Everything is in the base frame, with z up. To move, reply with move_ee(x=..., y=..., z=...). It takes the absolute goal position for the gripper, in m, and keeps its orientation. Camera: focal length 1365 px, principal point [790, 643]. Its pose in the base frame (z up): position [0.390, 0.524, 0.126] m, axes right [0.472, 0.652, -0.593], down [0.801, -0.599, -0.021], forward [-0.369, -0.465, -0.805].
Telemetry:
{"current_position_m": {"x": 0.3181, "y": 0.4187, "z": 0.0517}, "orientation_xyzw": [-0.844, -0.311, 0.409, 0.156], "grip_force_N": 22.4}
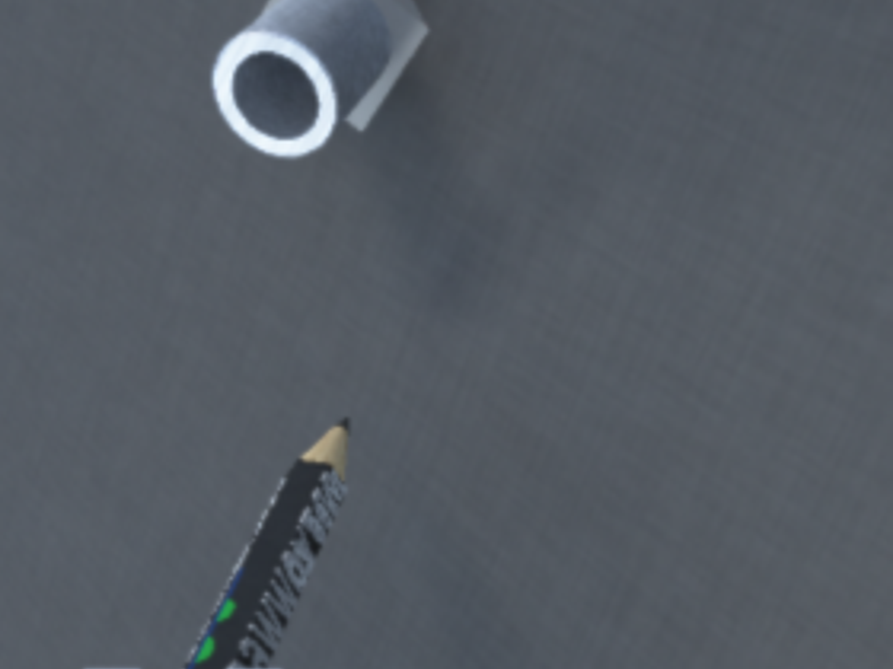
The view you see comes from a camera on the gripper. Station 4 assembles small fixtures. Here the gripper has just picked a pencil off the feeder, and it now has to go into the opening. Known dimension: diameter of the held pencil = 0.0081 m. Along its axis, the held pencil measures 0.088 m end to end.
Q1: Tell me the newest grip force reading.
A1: 22.4 N
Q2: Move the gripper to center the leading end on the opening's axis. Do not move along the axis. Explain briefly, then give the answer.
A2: Now at {"x": 0.3181, "y": 0.4187, "z": 0.0517}
Move by {"x": -0.0182, "y": 0.0273, "z": 0.0229}
x: 0.3181 - 0.0182 = 0.2999
y: 0.4187 + 0.0273 = 0.4460
z: 0.0517 + 0.0229 = 0.0746
Final answer: move_ee(x=0.2999, y=0.4460, z=0.0746)
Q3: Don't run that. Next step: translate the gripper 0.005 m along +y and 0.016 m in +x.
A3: move_ee(x=0.3341, y=0.4237, z=0.0517)
